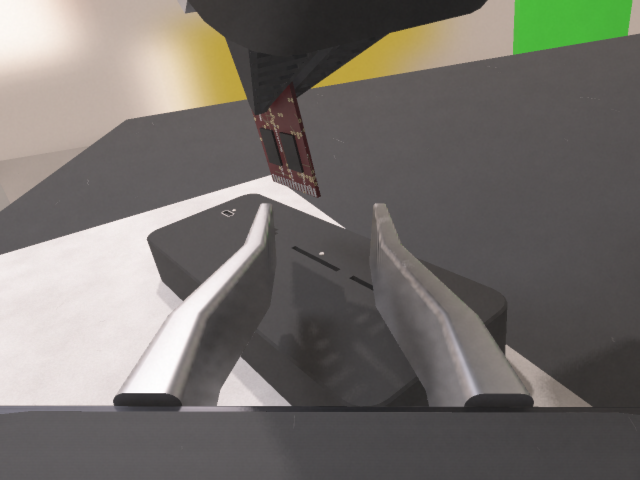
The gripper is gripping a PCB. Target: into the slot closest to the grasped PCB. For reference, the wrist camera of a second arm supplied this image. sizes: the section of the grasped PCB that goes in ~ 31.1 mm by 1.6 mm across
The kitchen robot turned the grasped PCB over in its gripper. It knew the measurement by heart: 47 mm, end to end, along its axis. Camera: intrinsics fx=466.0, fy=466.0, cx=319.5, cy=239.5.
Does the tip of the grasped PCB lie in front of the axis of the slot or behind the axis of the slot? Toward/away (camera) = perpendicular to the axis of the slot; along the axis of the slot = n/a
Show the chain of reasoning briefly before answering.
Tip at (295, 188), slot at (314, 257)
Gap along the axis ≈ 30.4 mm
Pushed straight in, it lands at (307, 254)
Its miss has a component of 5.0 px away from the viewer
Scale that way ≈ 1.13 px/mm
Offset = 5.0 / 1.13 = 4.4 mm
Final answer: Behind

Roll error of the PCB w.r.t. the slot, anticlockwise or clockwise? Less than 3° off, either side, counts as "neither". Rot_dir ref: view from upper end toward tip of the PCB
neither

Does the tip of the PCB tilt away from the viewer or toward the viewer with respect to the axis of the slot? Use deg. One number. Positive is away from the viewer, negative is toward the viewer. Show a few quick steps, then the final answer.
Tip at (295, 188)
30 mm back along its center line: (275, 116)
If it were straight, that would be at (281, 113)
The difference has a component of 1.1 px toward the viewer
At about 0.57 px/mm, that's 1.1 / 0.57 = 1.9 mm
Its upper end leans asin(1.9 / 30) = 4° that way, so its tip points away from the viewer
Final answer: +4

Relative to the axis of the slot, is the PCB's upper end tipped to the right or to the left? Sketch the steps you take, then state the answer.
Tip at (295, 188)
30 mm back along its center line: (275, 116)
If it were straight, that would be at (281, 113)
The difference has a component of 6.4 px to the left
At about 2.71 px/mm, that's 6.4 / 2.71 = 2.4 mm
Its upper end leans asin(2.4 / 30) = 5° that way, so its tip points to the right
Final answer: Left
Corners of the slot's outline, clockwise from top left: (290, 248), (295, 245), (340, 269), (336, 271)
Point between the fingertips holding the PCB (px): (267, 106)
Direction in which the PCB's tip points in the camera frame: [0.22, 0.83, 0.52]
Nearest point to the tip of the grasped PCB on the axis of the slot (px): (302, 191)
